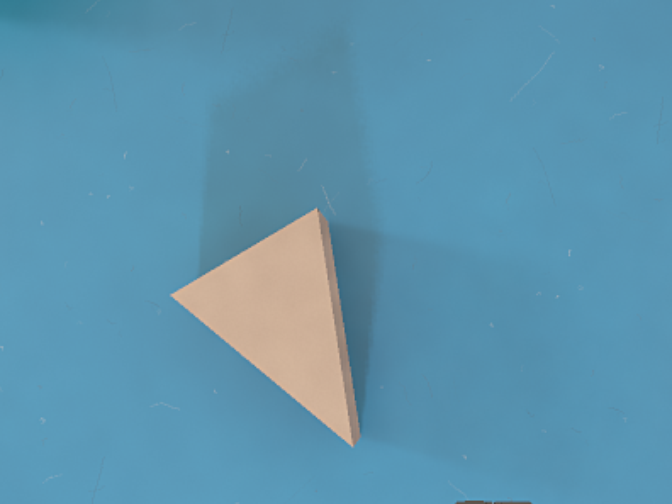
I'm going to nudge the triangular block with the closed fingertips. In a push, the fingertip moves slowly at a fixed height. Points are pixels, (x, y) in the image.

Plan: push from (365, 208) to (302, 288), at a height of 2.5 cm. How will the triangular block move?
It slides, and turns counterclockwise by about 15° (seen from above).
